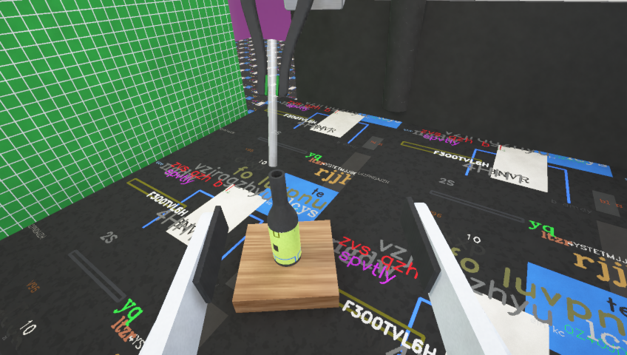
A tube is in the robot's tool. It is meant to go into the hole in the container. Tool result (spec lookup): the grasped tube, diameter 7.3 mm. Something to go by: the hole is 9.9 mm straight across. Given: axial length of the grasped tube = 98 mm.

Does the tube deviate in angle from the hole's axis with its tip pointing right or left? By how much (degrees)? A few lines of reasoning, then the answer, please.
Tip at (273,165)
50 mm back along its center line: (272,105)
If it were straight, that would be at (265,110)
The difference has a component of 8.1 px right
At about 1.29 px/mm, that's 8.1 / 1.29 = 6.3 mm
Its tail end leans asin(6.3 / 50) = 7° that way, so its tip points left
Answer: 7° left

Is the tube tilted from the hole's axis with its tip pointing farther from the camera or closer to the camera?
Closer
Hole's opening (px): (276,174)
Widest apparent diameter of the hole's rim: 11 px
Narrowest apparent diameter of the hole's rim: 6 px
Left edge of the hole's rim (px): (270,174)
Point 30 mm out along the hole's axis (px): (272,143)
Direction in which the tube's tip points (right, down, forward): [-0.04, 0.95, 0.32]
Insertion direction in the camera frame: [0.03, 0.81, 0.59]
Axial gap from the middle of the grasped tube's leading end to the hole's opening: 8.0 mm
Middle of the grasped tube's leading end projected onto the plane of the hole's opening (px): (274,173)
